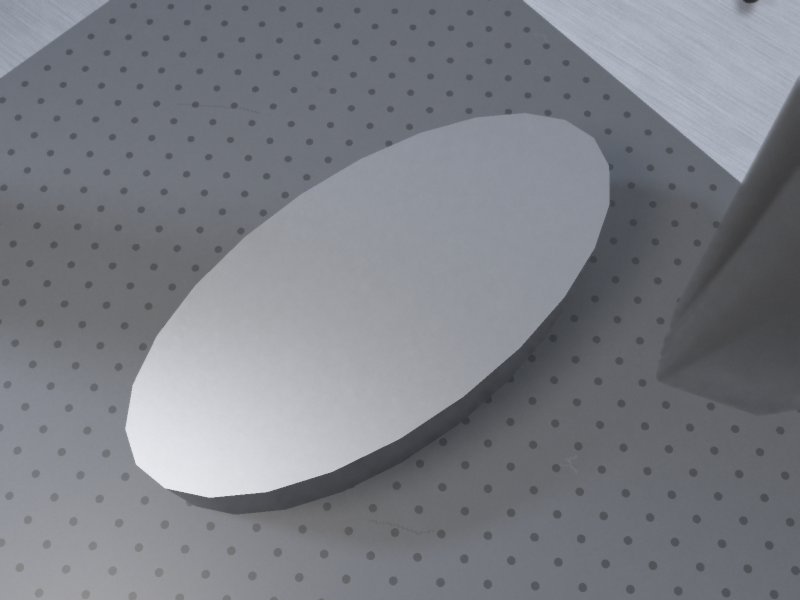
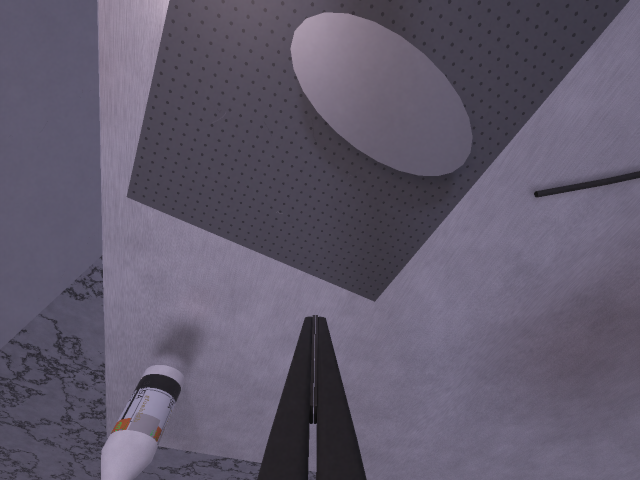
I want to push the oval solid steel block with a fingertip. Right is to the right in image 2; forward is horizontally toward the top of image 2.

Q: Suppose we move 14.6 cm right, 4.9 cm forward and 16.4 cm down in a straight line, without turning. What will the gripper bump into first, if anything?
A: Nothing
